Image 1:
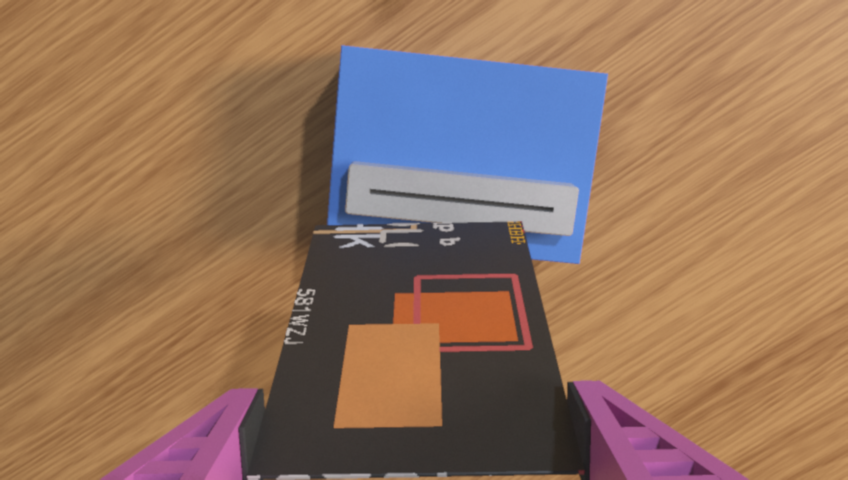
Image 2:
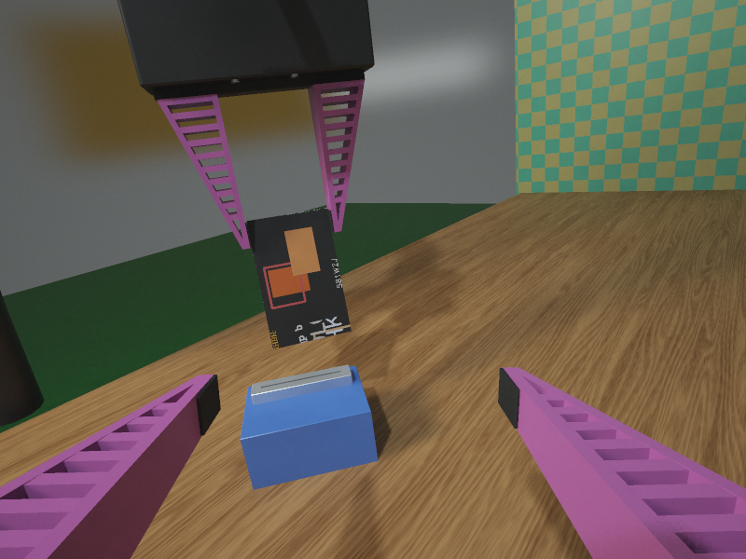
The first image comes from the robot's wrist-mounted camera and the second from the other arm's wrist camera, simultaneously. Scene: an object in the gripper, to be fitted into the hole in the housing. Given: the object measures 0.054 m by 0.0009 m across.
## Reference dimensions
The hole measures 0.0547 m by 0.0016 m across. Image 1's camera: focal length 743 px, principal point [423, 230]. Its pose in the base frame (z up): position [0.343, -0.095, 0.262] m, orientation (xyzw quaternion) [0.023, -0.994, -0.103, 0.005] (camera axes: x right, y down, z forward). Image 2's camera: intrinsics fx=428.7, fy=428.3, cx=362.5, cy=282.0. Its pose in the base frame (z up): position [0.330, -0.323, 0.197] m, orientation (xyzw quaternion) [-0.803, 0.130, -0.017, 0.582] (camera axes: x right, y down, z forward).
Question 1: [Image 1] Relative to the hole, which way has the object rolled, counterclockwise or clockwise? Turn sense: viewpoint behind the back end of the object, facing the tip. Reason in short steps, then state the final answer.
Across its tip, its midline runs from [321, 226] to [516, 222]
Matched to the hole, that would run from [320, 215] to [515, 233]
So it's rolled about 7° counterclockwise
Answer: Counterclockwise
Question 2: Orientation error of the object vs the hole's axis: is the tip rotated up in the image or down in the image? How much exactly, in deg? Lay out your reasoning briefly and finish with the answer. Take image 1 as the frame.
Tip at [418, 224]
50 mm back along its center line: [417, 339]
If it were straight, that would be at [418, 274]
The difference has a component of 68.8 px down in the image
At about 4.81 px/mm, that's 68.8 / 4.81 = 14.3 mm
Its back end leans asin(14.3 / 50) = 17° that way, so its tip points up in the image
Answer: 17° up
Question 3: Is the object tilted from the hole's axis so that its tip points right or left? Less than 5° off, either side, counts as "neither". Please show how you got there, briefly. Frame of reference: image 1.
Tip at [418, 224]
50 mm back along its center line: [417, 339]
If it were straight, that would be at [418, 274]
The difference has a component of 1.3 px left
At about 5.02 px/mm, that's 1.3 / 5.02 = 0.3 mm
Its back end leans asin(0.3 / 50) = 0° that way
Answer: neither
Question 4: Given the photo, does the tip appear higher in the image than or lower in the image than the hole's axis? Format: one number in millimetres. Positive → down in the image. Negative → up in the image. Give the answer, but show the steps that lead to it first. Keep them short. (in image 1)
Tip at [418, 224], hole at [461, 200]
Gap along the axis ≈ 25.6 mm
Pushed straight in, it lands at [418, 207]
Its miss has a component of 6.7 px down in the image
Scale that way ≈ 3.34 px/mm
Offset = 6.7 / 3.34 = 2.0 mm
Answer: 2.0
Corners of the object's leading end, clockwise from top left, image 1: [320, 224], [516, 220], [516, 223], [321, 227]
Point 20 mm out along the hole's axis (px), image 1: [466, 212]
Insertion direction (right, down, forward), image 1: [0.00, -0.20, 0.98]
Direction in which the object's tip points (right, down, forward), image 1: [0.00, -0.48, 0.88]
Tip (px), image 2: [313, 340]
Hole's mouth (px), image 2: [301, 379]
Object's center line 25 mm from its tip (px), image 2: [305, 303]
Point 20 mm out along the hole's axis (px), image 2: [296, 353]
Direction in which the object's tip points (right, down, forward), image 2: [0.19, 0.98, 0.04]
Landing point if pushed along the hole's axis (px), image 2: [319, 373]
